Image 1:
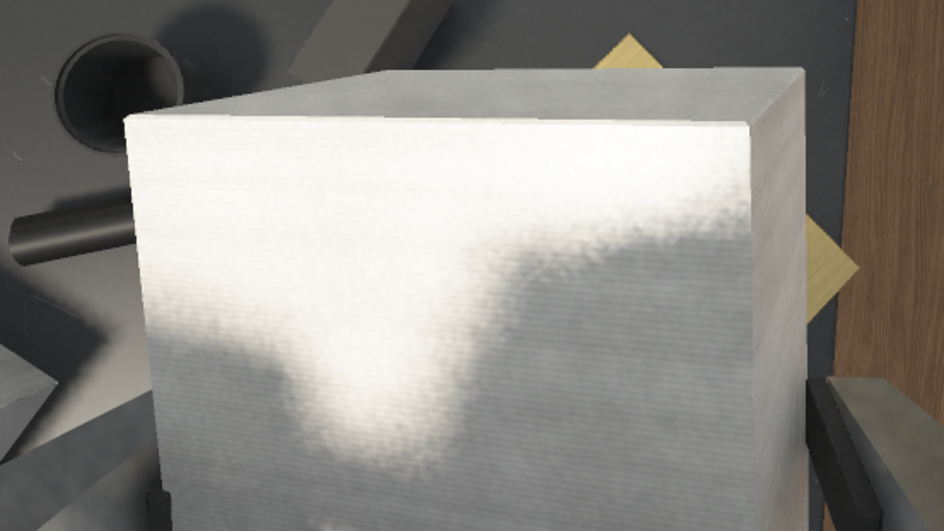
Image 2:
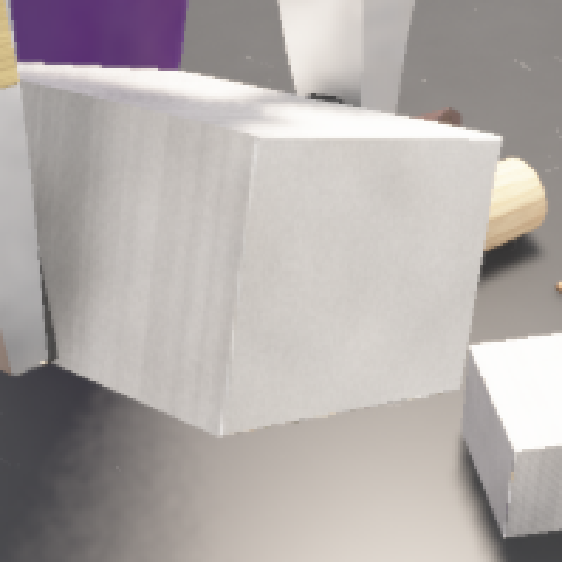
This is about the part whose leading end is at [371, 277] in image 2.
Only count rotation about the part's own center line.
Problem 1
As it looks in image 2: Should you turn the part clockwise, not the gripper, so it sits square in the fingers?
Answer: no
